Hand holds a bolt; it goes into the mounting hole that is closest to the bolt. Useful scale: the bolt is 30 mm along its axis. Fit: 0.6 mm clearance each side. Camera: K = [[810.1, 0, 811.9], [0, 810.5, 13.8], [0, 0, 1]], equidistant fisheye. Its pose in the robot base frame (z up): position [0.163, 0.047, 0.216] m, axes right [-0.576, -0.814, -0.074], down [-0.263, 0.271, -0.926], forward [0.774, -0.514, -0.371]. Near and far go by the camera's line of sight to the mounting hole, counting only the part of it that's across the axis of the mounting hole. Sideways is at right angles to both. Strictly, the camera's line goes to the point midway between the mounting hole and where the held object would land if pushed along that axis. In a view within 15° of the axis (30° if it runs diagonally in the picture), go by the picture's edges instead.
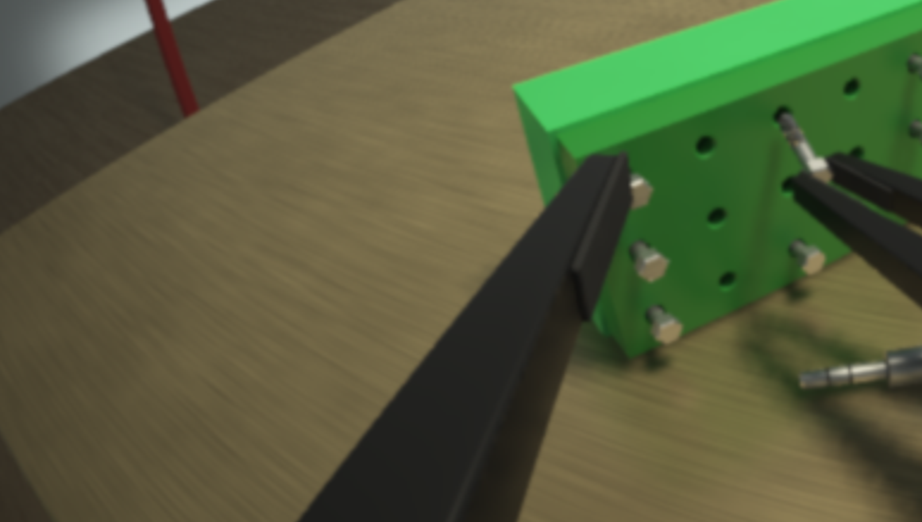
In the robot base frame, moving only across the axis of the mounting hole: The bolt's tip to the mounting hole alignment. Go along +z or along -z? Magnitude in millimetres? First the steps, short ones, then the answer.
Move toward the bottom of the picture ≈ -0.7 mm, along [0.00, 0.73, -0.68]
Move to the far side ≈ -0.1 mm, along [0.00, -0.68, -0.73]
z: -0.7 × -0.68 + -0.1 × -0.73 = 0.5 mm
Answer: +z, 0.5 mm
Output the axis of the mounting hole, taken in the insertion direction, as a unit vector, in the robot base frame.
[1.00, 0.00, 0.00]
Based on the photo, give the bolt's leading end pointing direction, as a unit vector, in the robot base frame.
[0.94, -0.21, 0.28]
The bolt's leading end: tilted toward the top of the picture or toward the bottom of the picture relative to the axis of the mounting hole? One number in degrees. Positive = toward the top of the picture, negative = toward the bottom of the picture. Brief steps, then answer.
Leading end at x=785, y=120
20 mm back along its center line: x=807, y=158
If it were straight, that would be at x=818, y=141
The difference has a component of 20.2 px toward the bottom of the picture
At about 2.98 px/mm, that's 20.2 / 2.98 = 6.8 mm
Its rear end leans asin(6.8 / 20) = 20° that way, so its leading end points toward the top of the picture
Answer: 20
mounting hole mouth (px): x=782, y=116
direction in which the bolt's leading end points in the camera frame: [-0.39, -0.56, 0.73]
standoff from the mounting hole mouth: 2.1 mm
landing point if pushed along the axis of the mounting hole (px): x=781, y=117
